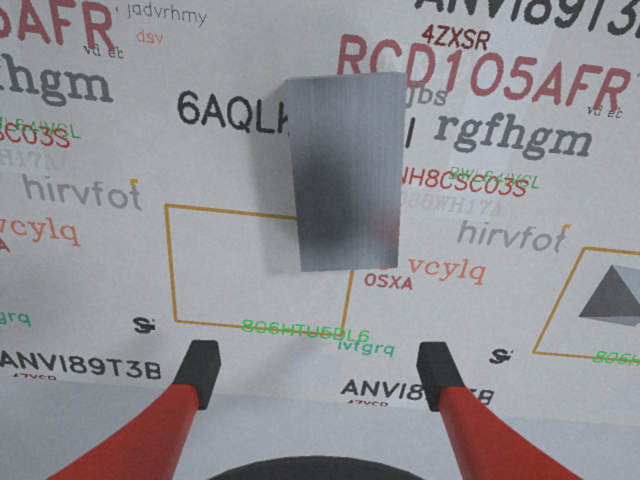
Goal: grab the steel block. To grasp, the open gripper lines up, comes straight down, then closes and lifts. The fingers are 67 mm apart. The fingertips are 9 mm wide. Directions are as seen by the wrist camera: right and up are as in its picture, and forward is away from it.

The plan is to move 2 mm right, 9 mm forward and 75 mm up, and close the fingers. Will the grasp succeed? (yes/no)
yes

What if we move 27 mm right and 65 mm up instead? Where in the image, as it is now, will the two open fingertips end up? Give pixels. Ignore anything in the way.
(299, 161) and (496, 163)

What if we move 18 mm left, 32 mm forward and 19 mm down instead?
(197, 374) and (354, 375)
